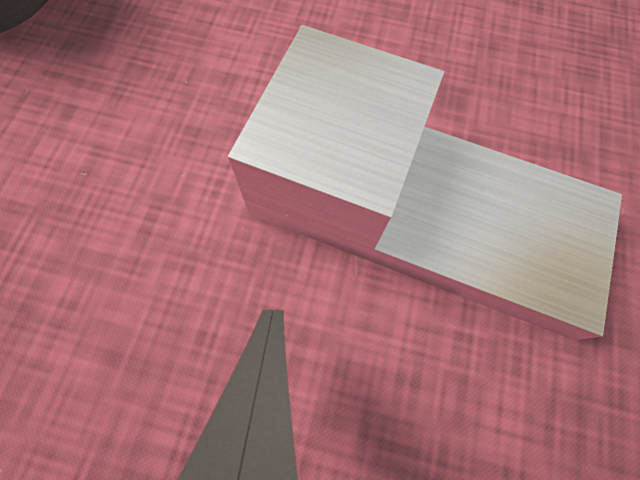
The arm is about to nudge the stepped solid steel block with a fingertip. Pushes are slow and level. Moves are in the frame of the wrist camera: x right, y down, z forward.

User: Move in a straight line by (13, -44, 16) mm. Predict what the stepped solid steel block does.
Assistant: It slides, and turns clockwise by about 10° (seen from above).

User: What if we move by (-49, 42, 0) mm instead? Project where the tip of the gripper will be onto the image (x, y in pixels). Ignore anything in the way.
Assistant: (100, 476)

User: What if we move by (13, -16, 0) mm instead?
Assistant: (319, 271)
